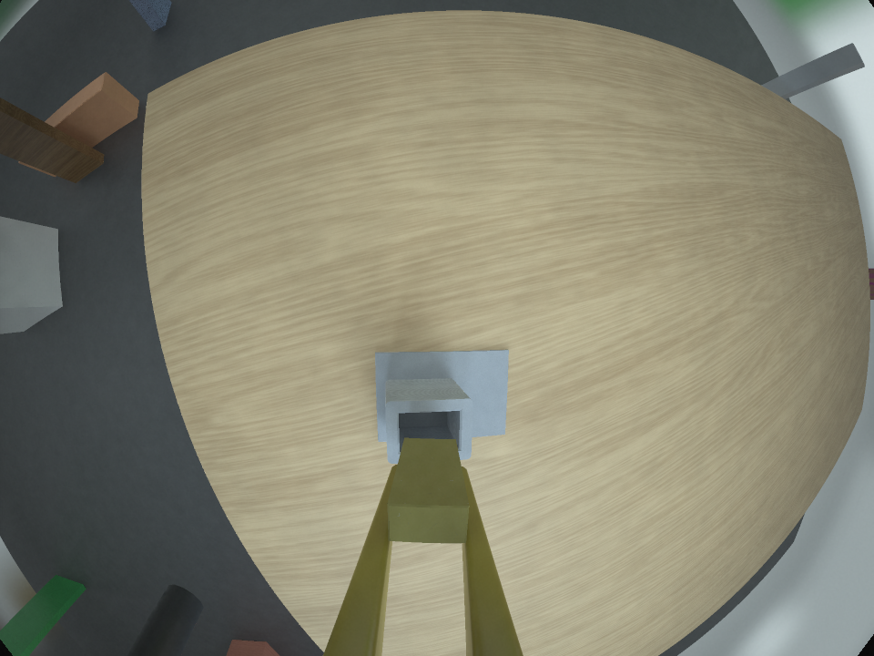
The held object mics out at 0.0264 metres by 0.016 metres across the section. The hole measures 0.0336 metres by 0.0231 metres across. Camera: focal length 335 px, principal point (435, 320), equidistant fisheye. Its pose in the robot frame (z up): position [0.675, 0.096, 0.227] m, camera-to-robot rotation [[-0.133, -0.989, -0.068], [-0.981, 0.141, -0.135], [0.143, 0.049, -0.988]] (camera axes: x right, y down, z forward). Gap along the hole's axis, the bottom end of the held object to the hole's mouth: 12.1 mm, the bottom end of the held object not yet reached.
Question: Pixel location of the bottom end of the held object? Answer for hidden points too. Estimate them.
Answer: (429, 452)
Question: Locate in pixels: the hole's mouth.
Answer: (429, 432)
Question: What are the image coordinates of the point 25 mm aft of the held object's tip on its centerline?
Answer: (429, 472)
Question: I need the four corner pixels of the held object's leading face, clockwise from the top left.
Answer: (405, 438), (454, 440), (453, 465), (405, 464)
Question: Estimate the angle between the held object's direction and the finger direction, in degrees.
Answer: 23°
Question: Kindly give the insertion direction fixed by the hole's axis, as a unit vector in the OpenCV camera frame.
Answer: [-0.14, -0.05, 0.99]
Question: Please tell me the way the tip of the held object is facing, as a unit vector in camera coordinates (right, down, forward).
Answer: [-0.01, 0.02, 1.00]
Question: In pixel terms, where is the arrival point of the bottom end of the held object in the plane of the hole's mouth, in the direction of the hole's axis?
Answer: (426, 443)
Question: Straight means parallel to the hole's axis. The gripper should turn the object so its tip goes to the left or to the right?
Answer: So the tip goes to the left.
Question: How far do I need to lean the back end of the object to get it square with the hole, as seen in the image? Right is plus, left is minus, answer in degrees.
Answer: 7°
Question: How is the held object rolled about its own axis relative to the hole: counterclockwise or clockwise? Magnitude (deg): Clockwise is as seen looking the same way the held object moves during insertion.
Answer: Clockwise, 2°
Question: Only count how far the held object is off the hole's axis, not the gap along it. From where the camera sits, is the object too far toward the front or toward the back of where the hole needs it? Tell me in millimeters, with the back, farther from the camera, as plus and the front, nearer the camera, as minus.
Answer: +5.9 mm
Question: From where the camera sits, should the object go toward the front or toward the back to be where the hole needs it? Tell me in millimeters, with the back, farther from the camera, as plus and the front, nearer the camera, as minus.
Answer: -5.9 mm
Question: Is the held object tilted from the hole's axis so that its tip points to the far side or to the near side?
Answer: Far side
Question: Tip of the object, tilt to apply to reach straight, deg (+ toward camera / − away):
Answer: 6°
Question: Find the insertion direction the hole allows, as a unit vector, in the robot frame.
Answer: [0.00, 0.00, -1.00]
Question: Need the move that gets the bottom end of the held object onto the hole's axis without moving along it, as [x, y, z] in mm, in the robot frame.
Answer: [6.3, -2.5, 0.0]
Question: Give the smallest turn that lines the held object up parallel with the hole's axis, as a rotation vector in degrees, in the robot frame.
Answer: [7, -5, 0]
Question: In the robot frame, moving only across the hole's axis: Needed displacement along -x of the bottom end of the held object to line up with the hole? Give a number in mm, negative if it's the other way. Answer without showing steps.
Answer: -6.3
